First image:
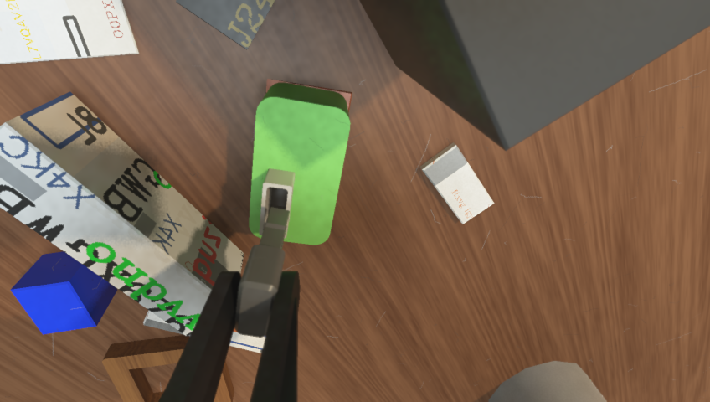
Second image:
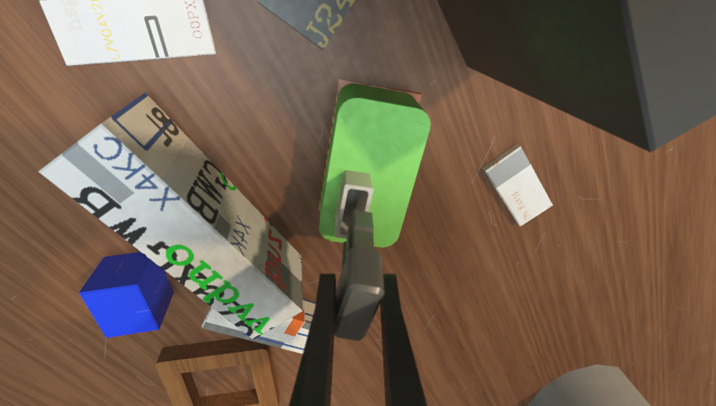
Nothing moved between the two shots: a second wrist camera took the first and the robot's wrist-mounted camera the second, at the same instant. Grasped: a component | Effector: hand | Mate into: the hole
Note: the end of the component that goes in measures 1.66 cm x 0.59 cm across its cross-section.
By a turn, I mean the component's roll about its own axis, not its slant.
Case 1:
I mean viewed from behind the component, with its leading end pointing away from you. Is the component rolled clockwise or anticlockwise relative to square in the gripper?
clockwise

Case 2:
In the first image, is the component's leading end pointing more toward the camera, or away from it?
away

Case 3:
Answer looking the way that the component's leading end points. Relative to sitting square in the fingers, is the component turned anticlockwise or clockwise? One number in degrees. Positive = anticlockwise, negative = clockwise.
-14
